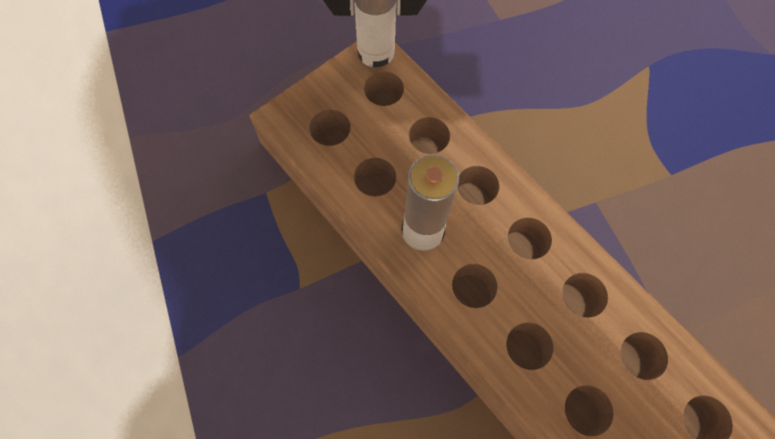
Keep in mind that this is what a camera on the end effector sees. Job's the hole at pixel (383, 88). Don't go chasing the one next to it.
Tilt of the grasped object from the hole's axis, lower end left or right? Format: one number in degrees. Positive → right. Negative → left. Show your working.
Lower end at [376, 52]
20 mm back along its center line: [375, 3]
If it were straight, that would be at [375, 4]
The difference has a component of 0.0 px left
At about 3.95 px/mm, that's 0.0 / 3.95 = 0.0 mm
Its top leans asin(0.0 / 20) = 0° that way
Final answer: 0
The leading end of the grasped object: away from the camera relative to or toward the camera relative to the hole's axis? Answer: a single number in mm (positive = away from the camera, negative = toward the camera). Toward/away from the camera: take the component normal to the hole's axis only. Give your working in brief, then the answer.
Lower end at [376, 52], hole at [383, 88]
Gap along the axis ≈ 2.4 mm
Pushed straight in, it lands at [376, 57]
Its miss has a component of 30.8 px away from the camera
Scale that way ≈ 2.98 px/mm
Offset = 30.8 / 2.98 = 10.3 mm
Final answer: 10.3
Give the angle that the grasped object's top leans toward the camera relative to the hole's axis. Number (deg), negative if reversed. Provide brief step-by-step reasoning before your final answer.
If it were straight, the grasped object would be seen about 36° from end-on
It's seen about 37° from end-on
Its top leans 37 - 36 = 1° away from the camera, so its lower end points toward the camera
Final answer: -1
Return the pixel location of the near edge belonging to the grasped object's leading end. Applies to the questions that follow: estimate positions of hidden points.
[376, 67]
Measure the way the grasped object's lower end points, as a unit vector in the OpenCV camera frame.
[-0.01, 0.36, 0.93]
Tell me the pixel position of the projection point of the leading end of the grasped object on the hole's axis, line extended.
[384, 83]
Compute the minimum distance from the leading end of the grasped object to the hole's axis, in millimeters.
10.6
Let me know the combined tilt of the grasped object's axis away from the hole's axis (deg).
0
